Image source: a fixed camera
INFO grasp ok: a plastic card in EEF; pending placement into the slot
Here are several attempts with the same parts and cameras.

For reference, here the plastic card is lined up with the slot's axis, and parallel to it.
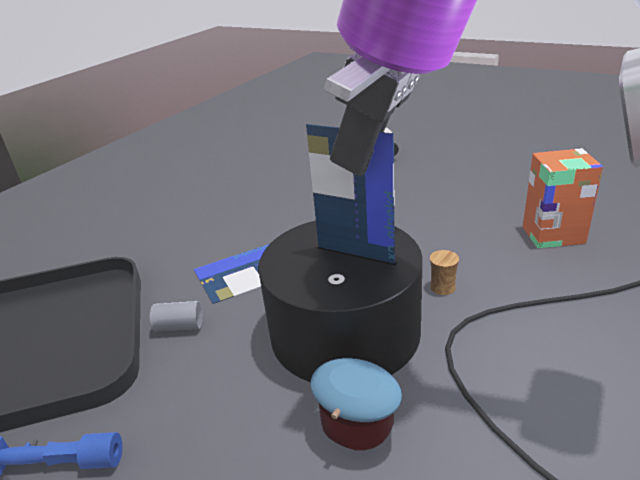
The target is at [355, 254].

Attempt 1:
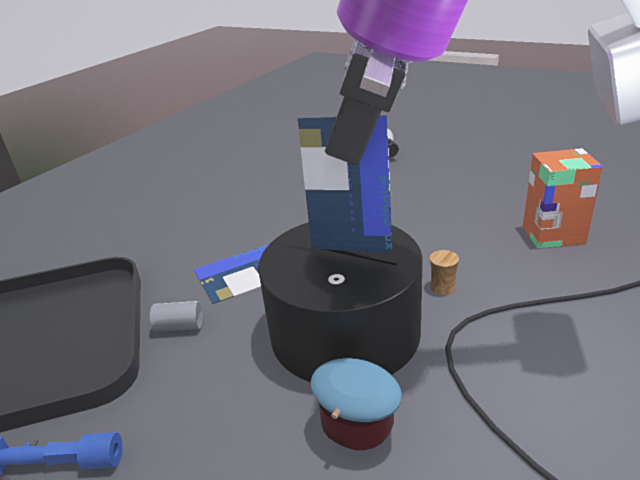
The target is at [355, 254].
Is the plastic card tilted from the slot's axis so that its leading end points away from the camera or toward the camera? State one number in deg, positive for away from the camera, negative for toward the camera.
-9

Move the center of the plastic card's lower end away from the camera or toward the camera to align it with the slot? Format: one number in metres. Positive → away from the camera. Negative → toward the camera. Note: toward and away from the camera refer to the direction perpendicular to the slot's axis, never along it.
0.000

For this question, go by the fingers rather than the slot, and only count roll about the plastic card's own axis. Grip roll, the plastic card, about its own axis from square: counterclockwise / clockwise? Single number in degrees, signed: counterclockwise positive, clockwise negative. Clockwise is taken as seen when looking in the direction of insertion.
-7

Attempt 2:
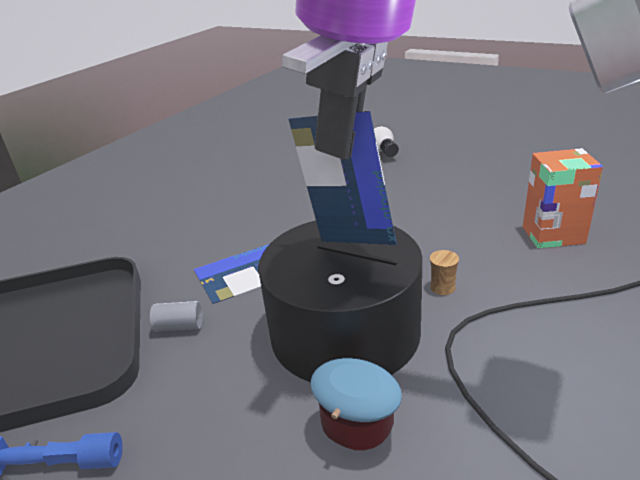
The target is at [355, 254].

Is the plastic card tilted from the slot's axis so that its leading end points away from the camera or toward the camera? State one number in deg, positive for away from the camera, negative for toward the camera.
-4

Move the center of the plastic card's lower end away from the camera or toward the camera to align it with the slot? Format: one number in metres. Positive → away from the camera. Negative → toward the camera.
-0.004

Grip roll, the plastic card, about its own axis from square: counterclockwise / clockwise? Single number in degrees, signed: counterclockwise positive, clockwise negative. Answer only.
0

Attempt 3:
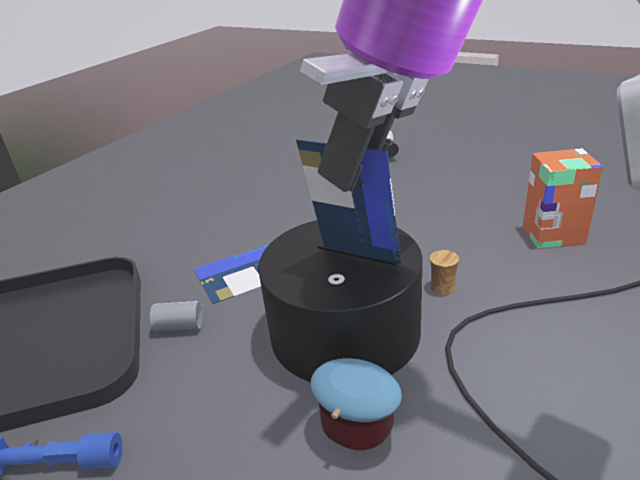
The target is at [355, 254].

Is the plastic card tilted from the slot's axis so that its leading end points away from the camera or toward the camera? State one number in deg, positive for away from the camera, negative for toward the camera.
12

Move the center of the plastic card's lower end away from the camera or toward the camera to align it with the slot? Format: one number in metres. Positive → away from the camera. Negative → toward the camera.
0.002

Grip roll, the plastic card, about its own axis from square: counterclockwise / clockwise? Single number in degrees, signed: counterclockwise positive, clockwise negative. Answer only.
9

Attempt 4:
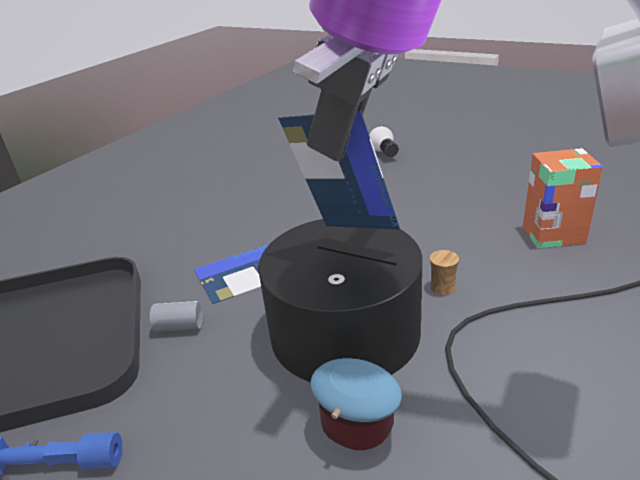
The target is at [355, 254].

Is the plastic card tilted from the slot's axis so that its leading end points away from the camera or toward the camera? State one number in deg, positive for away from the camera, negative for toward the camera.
8

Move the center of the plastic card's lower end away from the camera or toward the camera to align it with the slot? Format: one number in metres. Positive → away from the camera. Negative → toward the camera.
-0.011

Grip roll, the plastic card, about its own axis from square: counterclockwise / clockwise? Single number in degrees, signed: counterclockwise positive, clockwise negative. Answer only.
-1

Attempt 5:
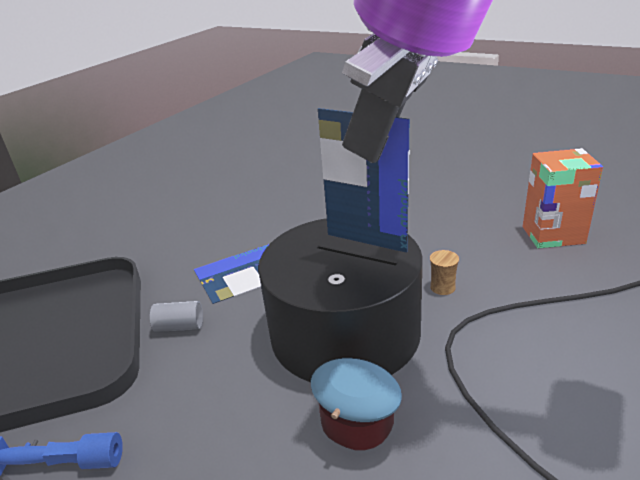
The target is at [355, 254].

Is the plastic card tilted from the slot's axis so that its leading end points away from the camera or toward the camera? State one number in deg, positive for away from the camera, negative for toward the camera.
2

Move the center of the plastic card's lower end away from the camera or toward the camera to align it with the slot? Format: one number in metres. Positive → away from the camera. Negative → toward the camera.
0.004

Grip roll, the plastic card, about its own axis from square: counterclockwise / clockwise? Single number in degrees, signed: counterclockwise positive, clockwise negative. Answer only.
0

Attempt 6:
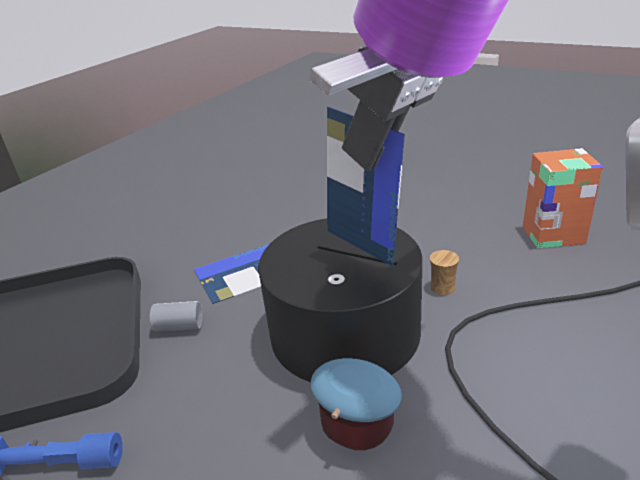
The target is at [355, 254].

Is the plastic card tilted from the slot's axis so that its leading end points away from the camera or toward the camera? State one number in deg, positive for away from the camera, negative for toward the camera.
3

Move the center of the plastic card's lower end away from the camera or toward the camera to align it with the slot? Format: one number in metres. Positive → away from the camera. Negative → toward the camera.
0.006

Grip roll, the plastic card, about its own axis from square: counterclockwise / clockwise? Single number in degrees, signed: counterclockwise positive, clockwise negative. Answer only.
0

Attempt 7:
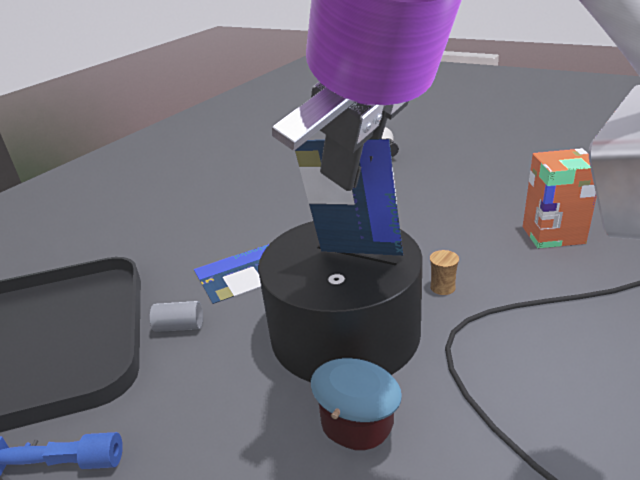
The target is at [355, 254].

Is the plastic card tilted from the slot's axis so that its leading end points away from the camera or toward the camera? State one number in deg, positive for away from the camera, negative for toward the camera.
10

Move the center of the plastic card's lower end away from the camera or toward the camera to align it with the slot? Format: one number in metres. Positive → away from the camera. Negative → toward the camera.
0.002

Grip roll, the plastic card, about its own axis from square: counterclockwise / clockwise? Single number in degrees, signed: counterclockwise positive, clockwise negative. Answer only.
25
